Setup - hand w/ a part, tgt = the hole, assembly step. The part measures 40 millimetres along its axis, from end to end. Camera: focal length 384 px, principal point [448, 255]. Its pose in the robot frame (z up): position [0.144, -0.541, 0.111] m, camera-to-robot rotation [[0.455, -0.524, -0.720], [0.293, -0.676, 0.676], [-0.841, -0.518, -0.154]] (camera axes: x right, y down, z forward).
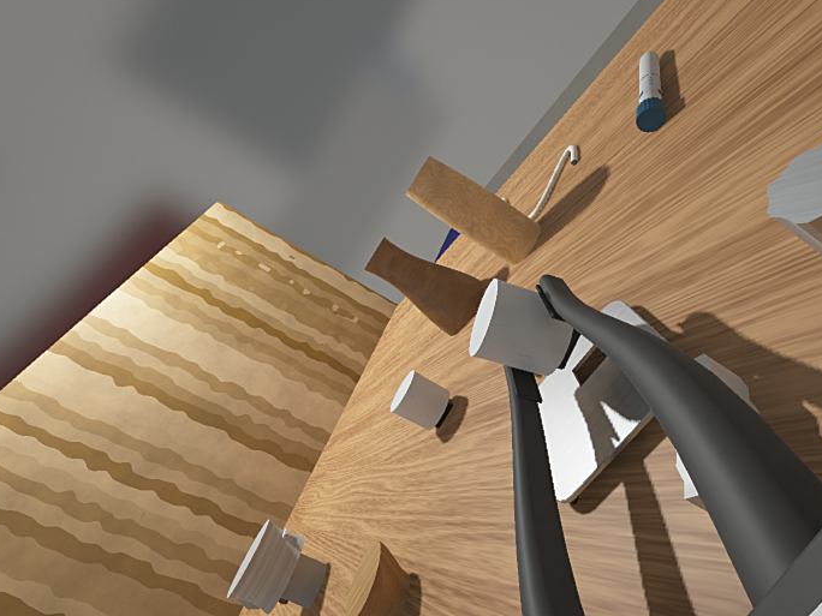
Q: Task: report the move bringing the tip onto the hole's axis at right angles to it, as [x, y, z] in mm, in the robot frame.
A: [-1.5, 0.5, 0.0]
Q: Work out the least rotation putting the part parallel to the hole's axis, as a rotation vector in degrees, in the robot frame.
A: [-8, 13, 0]
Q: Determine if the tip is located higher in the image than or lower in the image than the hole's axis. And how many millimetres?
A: Higher, 0.6 mm
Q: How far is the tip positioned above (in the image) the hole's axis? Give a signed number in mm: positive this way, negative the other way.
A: 0.6
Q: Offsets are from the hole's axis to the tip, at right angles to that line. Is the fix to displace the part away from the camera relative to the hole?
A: Yes
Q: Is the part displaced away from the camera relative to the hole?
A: No
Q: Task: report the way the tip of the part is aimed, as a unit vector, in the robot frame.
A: [0.22, 0.14, -0.97]
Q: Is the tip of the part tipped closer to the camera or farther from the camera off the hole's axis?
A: Closer
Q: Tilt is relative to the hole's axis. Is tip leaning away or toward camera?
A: toward
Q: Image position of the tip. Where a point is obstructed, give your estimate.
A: [570, 343]
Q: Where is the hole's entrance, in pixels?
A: [592, 358]
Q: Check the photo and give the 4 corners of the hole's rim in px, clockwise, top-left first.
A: [604, 331], [616, 345], [580, 387], [571, 370]
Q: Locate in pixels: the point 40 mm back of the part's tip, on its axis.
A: [483, 317]
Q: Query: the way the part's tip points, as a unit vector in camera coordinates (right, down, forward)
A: [0.95, 0.29, 0.09]
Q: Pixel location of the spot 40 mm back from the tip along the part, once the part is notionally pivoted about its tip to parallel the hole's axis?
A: [494, 297]
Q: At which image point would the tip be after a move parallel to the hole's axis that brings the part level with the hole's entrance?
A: [595, 358]
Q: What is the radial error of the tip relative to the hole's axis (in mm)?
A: 1.6 mm
